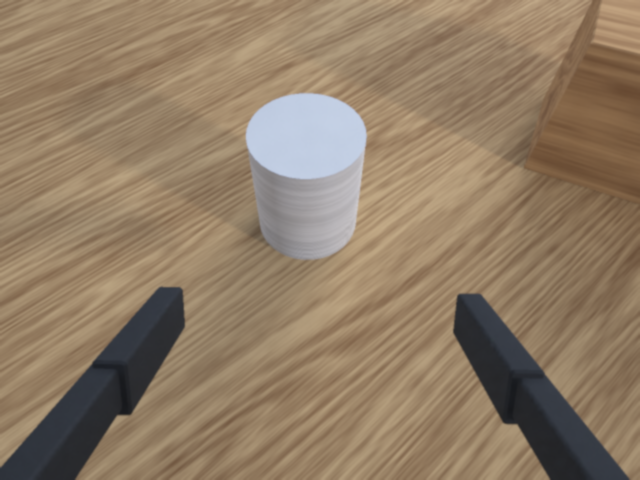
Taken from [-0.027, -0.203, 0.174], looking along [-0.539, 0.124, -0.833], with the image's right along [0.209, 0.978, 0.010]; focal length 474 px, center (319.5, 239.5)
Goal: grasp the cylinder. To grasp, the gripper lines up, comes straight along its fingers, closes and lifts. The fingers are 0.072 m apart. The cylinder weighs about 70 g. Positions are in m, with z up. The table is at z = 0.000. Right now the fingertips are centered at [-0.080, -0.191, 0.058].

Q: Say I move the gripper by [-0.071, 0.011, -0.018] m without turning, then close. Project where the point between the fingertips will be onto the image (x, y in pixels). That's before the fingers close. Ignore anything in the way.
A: [307, 159]

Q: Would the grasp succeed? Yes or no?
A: Yes

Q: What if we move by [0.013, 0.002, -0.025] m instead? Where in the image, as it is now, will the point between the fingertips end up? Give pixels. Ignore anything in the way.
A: [333, 384]

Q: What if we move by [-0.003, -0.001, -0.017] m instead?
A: [312, 326]
